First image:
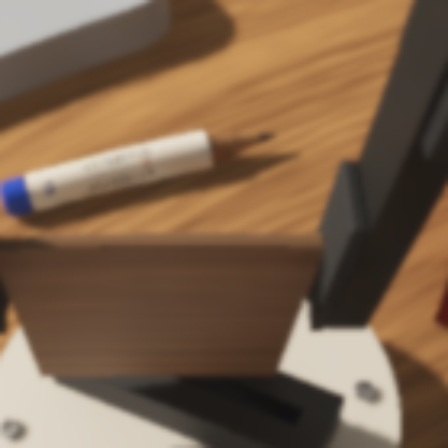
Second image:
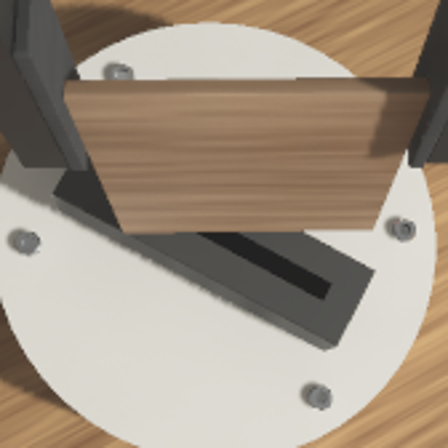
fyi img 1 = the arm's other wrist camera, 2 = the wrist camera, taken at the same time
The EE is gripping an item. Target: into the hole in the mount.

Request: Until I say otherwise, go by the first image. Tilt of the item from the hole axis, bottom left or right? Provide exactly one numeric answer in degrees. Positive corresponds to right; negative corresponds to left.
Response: -5

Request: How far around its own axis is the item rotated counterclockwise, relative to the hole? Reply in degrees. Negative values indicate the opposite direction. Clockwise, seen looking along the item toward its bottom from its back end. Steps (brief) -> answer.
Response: Across its bottom, its midline runs from [41, 372] to [276, 370]
Matched to the hole, that would run from [56, 323] to [265, 421]
So it's rolled about 28° counterclockwise
Answer: 28

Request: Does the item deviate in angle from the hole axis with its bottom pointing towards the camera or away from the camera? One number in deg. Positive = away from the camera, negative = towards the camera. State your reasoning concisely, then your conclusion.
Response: If it were straight, the item would be seen about 30° from end-on
It's seen about 22° from end-on
Its back end leans 30 - 22 = 8° towards the camera, so its bottom points away from the camera
Answer: 8

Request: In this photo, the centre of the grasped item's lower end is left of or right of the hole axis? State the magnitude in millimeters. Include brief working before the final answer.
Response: Bottom at [158, 370], hole at [188, 372]
Gap along the axis ≈ 3.2 mm
Pushed straight in, it lands at [160, 377]
Its miss has a component of 28.2 px left
Scale that way ≈ 4.68 px/mm
Offset = 28.2 / 4.68 = 6.0 mm
Answer: Left, 6.0 mm
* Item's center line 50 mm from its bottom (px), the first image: [157, 247]
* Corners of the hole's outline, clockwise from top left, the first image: [90, 326], [303, 409], [295, 425], [81, 341]
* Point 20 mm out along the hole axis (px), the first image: [179, 321]
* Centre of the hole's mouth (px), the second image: [217, 232]
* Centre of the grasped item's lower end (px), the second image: [248, 226]
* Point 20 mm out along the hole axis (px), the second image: [225, 207]
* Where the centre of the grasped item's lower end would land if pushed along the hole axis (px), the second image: [246, 229]

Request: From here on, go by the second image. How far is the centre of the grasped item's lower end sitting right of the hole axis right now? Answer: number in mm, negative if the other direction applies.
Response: 6.0

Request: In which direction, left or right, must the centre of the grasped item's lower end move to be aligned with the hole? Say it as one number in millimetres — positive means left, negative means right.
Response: 6.0
